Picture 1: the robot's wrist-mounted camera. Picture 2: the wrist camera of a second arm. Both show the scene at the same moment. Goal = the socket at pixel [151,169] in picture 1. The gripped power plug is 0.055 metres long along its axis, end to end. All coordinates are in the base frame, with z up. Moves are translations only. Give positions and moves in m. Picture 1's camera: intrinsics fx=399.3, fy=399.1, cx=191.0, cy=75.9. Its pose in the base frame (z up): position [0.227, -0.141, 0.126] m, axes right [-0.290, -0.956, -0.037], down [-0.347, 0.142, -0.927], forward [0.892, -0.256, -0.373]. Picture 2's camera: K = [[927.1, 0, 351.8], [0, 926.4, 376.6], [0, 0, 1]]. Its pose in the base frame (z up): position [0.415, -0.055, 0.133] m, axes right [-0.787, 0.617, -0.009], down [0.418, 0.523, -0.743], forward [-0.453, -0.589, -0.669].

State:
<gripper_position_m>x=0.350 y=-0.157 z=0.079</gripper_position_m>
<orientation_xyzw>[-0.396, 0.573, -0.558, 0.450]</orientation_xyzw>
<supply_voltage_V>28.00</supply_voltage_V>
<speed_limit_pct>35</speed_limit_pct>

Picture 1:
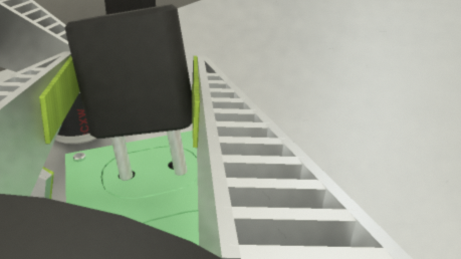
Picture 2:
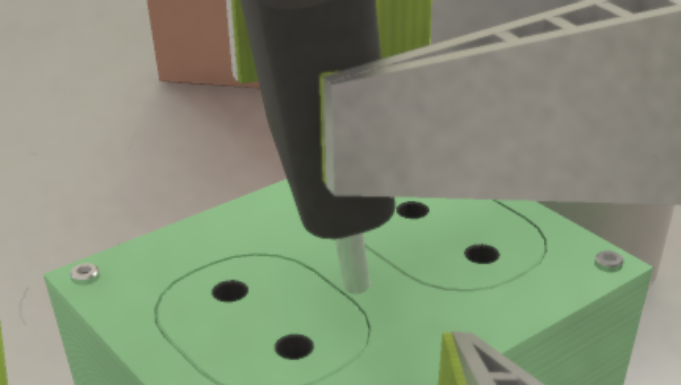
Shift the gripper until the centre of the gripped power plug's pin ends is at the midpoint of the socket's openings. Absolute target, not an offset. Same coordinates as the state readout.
x=0.366 y=-0.159 z=0.071
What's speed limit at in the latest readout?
35%
